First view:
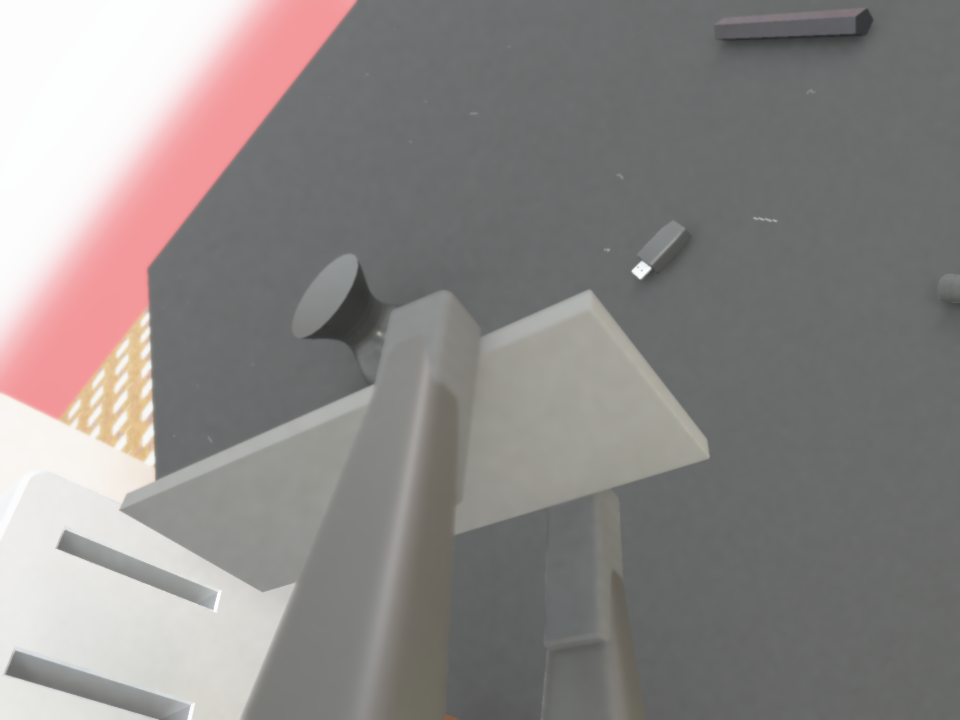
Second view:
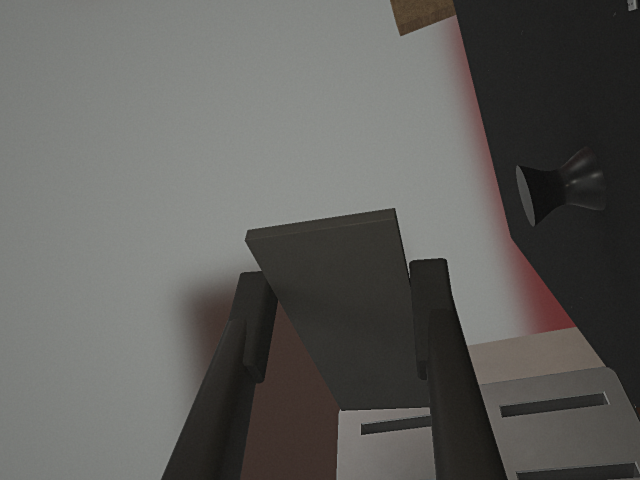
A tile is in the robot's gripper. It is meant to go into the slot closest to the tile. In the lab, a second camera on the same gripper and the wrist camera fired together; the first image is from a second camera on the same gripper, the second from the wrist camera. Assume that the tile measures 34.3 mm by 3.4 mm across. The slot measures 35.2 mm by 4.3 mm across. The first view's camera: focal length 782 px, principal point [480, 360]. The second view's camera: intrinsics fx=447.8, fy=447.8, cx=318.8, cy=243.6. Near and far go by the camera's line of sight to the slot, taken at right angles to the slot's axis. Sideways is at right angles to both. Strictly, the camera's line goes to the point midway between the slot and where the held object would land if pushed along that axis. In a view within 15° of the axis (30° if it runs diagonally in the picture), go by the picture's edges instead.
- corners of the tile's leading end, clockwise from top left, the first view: [125, 493], [266, 576], [261, 592], [118, 510]
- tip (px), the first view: [197, 546]

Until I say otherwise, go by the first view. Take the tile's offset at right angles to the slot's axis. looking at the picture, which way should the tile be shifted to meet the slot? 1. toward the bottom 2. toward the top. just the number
2

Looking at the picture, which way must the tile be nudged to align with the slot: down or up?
Up

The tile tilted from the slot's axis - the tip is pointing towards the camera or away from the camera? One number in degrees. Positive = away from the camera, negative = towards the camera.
0
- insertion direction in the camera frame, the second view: [0.38, 0.71, 0.59]
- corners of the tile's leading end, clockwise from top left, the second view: [341, 402], [434, 398], [435, 407], [341, 411]

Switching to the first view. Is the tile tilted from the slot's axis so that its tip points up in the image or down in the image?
up

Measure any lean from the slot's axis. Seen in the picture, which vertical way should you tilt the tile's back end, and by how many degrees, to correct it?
Up, 9°
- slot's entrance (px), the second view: [403, 423]
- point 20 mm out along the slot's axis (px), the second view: [389, 398]
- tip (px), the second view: [387, 404]

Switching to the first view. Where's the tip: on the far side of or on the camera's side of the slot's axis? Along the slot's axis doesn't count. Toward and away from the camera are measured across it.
camera's side

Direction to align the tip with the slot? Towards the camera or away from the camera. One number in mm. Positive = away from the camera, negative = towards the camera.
3.0

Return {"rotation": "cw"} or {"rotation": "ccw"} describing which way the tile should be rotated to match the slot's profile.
{"rotation": "ccw"}
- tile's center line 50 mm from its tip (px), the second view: [359, 331]
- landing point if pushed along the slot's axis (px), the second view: [403, 431]
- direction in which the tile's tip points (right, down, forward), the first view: [-0.81, 0.34, 0.47]
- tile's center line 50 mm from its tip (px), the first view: [399, 473]
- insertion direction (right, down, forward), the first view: [-0.74, 0.48, 0.48]
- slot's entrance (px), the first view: [144, 571]
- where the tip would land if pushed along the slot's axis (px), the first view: [137, 585]
